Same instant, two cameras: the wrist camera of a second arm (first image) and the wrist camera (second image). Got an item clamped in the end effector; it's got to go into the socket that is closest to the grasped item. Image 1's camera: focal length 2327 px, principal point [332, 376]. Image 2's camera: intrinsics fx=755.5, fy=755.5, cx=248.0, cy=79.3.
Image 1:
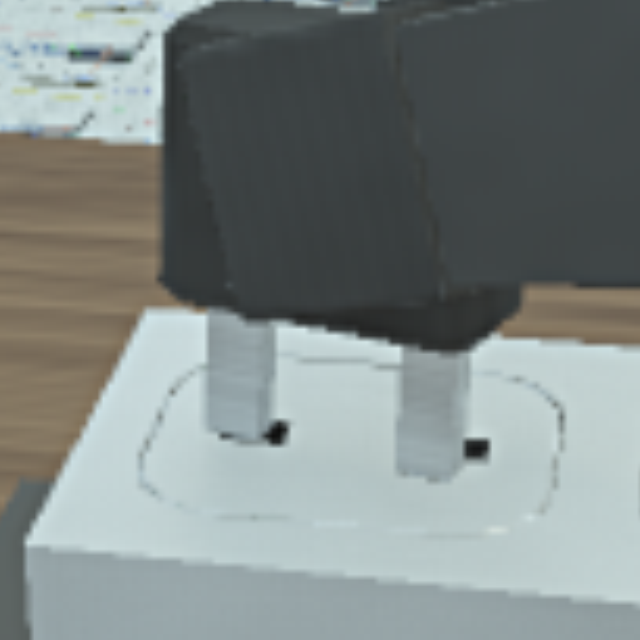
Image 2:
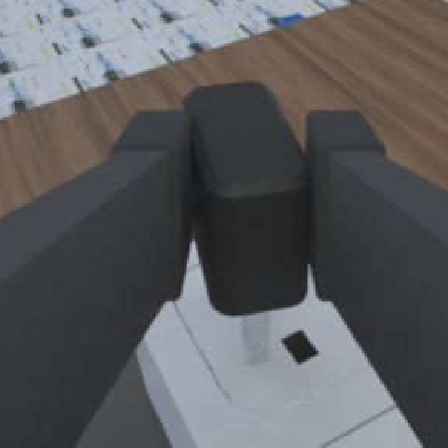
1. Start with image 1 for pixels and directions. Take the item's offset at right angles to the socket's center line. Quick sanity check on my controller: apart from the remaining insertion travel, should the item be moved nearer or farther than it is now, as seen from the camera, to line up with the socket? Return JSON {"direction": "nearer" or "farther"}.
{"direction": "farther"}
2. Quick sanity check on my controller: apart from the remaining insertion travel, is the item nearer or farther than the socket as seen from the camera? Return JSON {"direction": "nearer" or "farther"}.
{"direction": "nearer"}
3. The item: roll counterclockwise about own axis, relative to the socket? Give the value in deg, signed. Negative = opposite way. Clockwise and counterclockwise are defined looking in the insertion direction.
-13.8
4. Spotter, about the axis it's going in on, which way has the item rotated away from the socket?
Clockwise
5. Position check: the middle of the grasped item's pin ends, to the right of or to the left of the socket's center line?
left
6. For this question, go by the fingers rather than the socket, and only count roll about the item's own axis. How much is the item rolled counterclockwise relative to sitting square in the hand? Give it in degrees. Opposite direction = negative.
+12.5
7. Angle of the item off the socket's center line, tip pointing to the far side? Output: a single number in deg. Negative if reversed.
-6.9
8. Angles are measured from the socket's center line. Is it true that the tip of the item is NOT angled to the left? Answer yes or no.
no
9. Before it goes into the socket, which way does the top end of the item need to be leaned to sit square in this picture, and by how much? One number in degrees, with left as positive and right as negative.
2.3°
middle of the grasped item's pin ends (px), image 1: [331, 451]
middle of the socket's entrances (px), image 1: [354, 439]
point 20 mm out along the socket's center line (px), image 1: [356, 274]
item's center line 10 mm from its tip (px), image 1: [336, 364]
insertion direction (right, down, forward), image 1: [0.00, 0.88, 0.48]
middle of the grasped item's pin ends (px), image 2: [243, 312]
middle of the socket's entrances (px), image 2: [274, 310]
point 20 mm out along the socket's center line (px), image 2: [263, 240]
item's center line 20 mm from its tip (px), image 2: [243, 238]
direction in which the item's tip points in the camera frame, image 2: [0.00, 0.88, 0.48]
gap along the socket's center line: 2.0 mm
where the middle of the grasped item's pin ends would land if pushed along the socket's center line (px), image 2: [244, 319]
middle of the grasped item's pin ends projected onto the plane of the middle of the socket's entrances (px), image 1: [331, 467]
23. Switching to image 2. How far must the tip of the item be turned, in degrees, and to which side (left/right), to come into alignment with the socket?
7.2 degrees, right
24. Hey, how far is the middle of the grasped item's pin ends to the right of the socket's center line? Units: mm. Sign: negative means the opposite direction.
-6.4
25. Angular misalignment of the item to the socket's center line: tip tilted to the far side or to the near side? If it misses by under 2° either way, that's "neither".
neither
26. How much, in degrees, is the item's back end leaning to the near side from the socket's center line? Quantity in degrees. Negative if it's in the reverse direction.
-1.3
